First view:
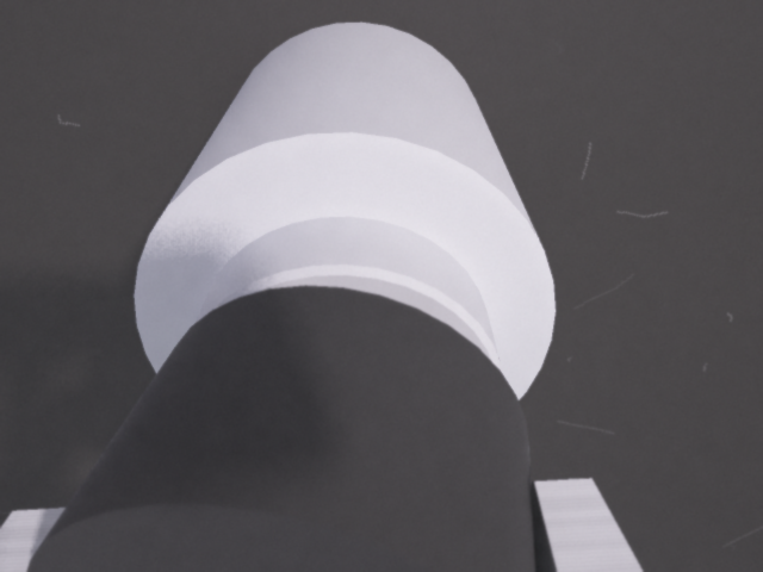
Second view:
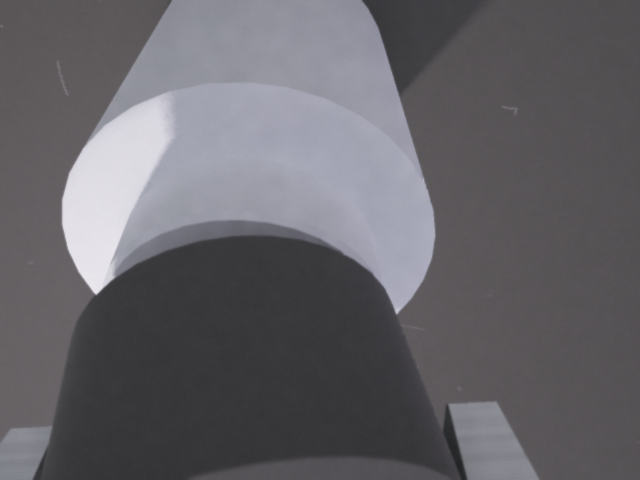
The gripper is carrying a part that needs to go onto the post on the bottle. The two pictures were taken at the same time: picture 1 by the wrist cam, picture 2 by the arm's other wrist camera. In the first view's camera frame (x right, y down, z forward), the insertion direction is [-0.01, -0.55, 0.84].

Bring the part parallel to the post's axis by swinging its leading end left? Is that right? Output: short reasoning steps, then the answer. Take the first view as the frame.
Leading end at [340, 437]
10 mm back along its center line: [323, 498]
If it were straight, that would be at [336, 498]
The difference has a component of 13.1 px left
At about 8.12 px/mm, that's 13.1 / 8.12 = 1.6 mm
Its tail end leans asin(1.6 / 10) = 9° that way, so its leading end points right
Final answer: yes
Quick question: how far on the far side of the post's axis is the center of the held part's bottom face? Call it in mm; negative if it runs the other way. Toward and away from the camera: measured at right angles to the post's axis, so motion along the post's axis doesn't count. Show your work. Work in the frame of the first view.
The first view: leading end at [340, 437], post at [342, 406]
The second view: leading end at [242, 355], post at [245, 324]
Let g be the gap along the axis, d the offset away from the first view's camera, and s the offset to the right in the first view
s ≈ 0.0 mm
In the first view it looks 4.2 mm out along the axis: 0.7 g + 0.71 d = 4.2
In the second view it looks 4.9 mm out along the axis: 0.77 g - 0.63 d + 0.05 s = 4.9
Solving: g = 6.2 mm, d = -0.2 mm
Final answer: -0.2
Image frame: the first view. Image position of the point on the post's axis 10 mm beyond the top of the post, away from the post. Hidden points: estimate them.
[339, 460]
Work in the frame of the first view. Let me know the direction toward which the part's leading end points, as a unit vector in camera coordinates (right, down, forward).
[0.15, -0.55, 0.82]
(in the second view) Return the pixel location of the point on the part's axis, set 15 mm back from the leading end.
[250, 443]
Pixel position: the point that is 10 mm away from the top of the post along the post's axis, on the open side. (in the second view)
[240, 375]
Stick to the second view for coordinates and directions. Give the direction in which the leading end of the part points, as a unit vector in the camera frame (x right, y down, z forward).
[-0.19, -0.65, 0.74]
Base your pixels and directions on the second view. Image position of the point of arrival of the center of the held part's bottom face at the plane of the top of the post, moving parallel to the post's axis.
[245, 324]
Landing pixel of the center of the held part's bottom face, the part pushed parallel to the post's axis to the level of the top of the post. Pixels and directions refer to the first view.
[342, 405]
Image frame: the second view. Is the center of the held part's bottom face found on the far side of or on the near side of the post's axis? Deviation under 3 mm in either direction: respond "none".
none
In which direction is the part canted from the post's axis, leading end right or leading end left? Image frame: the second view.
left
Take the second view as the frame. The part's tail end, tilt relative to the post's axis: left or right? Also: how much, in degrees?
right, 9°
